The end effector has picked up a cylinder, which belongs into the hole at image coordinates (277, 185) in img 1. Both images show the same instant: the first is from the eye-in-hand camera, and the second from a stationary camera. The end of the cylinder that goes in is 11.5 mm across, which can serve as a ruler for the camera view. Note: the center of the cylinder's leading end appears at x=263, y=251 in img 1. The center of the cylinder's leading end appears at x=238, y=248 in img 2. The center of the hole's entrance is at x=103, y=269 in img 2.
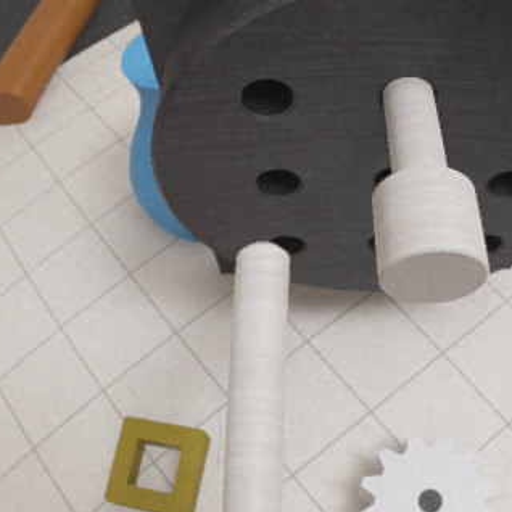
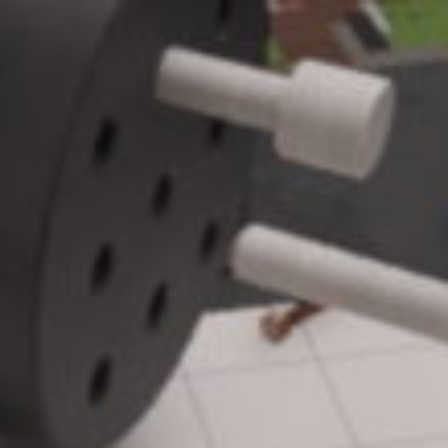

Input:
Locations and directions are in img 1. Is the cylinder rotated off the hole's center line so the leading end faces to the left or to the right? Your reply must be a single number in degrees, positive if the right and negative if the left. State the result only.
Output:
2
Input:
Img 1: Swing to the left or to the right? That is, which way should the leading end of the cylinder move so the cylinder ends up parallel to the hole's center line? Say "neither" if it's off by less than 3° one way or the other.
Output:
neither
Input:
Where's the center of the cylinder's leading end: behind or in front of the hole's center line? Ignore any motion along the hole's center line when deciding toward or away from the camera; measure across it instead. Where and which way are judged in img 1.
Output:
in front
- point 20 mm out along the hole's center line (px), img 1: x=277, y=245
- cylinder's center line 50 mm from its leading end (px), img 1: x=253, y=478
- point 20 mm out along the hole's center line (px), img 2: x=184, y=294
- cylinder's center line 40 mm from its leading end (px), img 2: x=414, y=304
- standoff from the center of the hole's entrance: 32.3 mm
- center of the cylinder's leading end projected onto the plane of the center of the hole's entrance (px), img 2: x=102, y=209
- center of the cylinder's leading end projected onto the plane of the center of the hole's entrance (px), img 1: x=267, y=144
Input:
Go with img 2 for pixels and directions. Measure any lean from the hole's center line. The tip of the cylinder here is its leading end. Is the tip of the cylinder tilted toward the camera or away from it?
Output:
away
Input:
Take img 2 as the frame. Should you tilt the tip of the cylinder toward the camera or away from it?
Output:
toward
